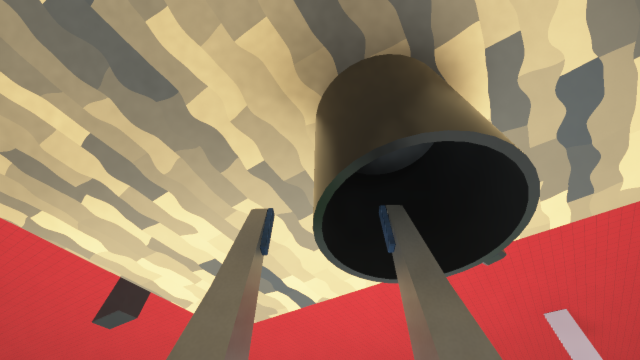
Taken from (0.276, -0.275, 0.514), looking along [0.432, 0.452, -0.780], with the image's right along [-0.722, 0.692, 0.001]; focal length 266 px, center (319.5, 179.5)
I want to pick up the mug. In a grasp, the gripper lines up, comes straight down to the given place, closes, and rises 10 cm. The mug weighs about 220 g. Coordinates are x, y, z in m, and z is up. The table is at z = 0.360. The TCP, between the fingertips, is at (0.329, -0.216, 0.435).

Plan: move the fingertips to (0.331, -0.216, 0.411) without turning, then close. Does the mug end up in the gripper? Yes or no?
Yes

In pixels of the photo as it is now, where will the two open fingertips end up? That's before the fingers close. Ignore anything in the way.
(277, 177) and (366, 175)

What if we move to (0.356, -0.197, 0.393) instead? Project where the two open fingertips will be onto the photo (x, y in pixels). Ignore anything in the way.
(278, 200) and (348, 198)

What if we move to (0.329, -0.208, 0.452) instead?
(283, 254) and (399, 251)

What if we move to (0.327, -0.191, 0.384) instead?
(318, 171) and (391, 169)

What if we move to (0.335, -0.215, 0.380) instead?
(281, 150) and (355, 148)
